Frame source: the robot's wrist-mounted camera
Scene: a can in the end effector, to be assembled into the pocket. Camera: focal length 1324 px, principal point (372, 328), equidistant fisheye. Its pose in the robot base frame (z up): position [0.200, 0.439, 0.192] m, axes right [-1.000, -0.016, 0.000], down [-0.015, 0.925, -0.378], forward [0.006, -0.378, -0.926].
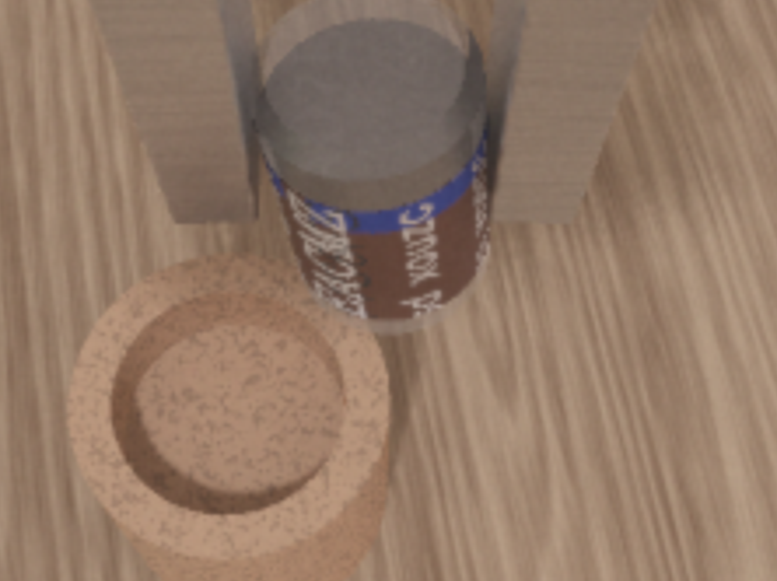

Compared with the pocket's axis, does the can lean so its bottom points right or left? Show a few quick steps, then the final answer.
Bottom at (394, 252)
30 mm back along its center line: (372, 121)
If it were straight, that would be at (398, 127)
The difference has a component of 24.7 px left
At about 9.69 px/mm, that's 24.7 / 9.69 = 2.5 mm
Its top leans asin(2.5 / 30) = 5° that way, so its bottom points right
Final answer: Right
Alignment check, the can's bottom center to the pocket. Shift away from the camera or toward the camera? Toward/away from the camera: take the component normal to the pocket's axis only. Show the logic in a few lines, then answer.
Bottom at (394, 252), pocket at (227, 400)
Gap along the axis ≈ 5.2 mm
Pushed straight in, it lands at (393, 270)
Its miss has a component of 110.3 px away from the camera
Scale that way ≈ 7.46 px/mm
Offset = 110.3 / 7.46 = 14.8 mm
Final answer: Toward
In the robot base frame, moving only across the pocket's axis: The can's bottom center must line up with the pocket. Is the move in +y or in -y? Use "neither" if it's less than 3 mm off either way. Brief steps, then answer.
Move right ≈ -22.4 mm, along [-0.99, -0.14, 0.00]
Move away from the camera ≈ -14.8 mm, along [0.14, -0.99, 0.00]
y: -22.4 × -0.14 + -14.8 × -0.99 = 17.8 mm
Final answer: +y
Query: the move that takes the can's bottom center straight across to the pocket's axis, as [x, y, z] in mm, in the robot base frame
[20.1, 17.7, 0.0]
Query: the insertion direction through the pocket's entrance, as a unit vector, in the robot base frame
[0.00, 0.00, -1.00]
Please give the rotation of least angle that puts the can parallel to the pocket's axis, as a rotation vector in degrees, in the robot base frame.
[-1, -5, 0]
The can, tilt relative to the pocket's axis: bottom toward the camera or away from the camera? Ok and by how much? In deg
Toward, 2 degrees
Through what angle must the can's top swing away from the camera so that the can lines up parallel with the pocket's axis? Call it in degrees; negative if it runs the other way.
-2
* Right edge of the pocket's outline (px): (344, 386)
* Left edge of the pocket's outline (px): (110, 413)
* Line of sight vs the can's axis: 27 degrees
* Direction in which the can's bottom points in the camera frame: [0.09, 0.40, 0.91]
